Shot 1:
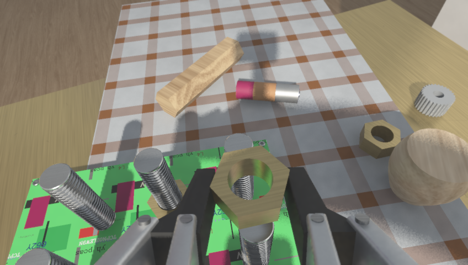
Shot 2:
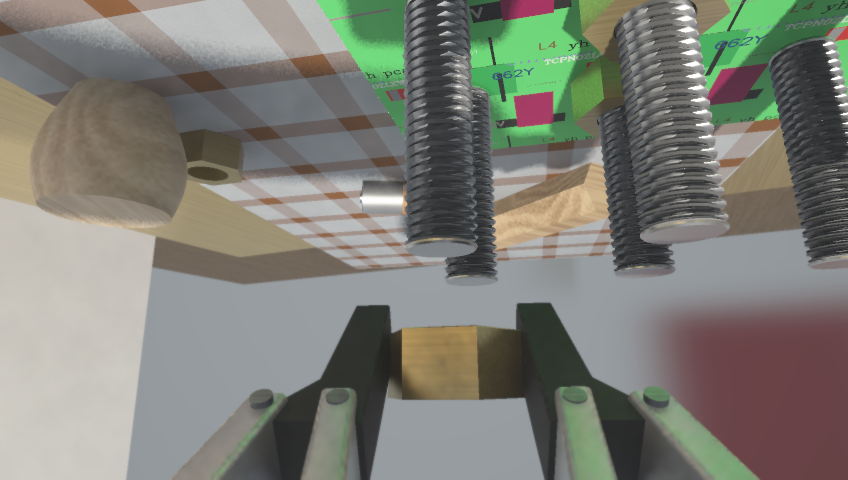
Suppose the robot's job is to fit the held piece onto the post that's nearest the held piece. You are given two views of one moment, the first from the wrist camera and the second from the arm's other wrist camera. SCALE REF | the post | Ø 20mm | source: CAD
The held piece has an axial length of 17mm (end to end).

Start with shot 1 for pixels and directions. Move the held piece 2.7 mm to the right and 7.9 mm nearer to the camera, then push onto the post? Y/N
Yes. It's already straight, so go ahead.

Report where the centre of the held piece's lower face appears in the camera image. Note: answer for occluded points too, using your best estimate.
(250, 193)

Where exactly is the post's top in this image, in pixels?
(256, 224)

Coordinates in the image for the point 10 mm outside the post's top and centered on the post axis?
(256, 217)

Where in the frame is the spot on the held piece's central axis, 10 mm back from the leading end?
(250, 185)

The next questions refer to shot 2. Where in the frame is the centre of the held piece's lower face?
(452, 332)

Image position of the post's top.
(441, 250)

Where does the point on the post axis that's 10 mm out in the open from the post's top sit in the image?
(442, 287)

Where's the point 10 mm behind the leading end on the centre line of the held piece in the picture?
(453, 370)

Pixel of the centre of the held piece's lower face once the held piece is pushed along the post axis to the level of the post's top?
(451, 256)

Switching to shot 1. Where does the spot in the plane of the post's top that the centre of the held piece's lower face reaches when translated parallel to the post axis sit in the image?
(251, 210)

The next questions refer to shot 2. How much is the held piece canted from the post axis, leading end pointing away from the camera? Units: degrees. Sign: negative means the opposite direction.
2

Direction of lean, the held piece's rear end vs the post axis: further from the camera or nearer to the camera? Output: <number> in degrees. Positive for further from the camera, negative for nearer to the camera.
-2

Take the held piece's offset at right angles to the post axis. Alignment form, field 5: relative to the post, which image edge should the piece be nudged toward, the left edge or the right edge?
Left edge

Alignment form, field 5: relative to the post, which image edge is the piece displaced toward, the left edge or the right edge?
Right edge
